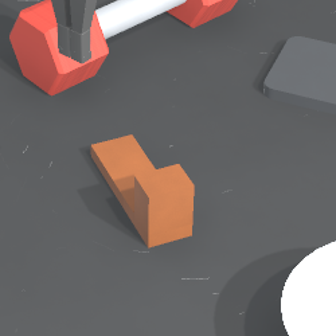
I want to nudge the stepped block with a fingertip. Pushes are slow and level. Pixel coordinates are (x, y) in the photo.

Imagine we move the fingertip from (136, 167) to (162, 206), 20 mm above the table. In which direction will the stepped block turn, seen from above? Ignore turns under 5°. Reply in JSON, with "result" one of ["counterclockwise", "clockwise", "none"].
{"result": "none"}
